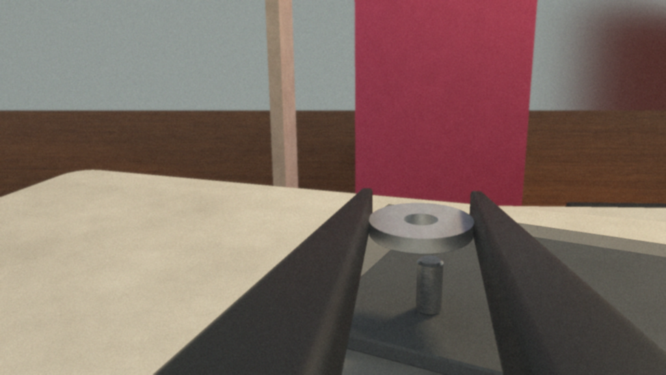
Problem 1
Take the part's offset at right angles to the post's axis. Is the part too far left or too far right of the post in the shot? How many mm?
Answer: Left, 3 mm
